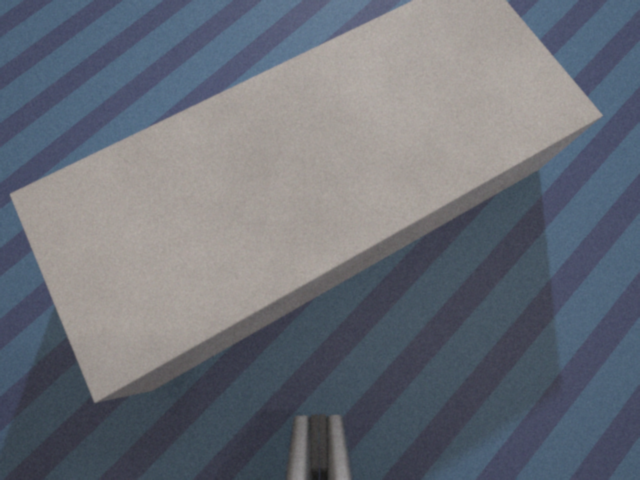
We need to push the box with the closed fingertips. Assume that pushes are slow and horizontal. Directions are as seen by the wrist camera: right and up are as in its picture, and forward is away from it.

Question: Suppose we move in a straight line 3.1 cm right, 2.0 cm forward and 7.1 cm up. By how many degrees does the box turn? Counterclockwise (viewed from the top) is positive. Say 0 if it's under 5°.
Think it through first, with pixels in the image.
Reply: The push goes from (318, 423) to (408, 191).
In the image, it goes mostly up.
The center of mass is at (315, 179). Projected to the push's height, it's at (315, 171).
The push's line passes right of the center of mass.
Pushing up, right of the center of mass, turns it counterclockwise.
Answer: 11
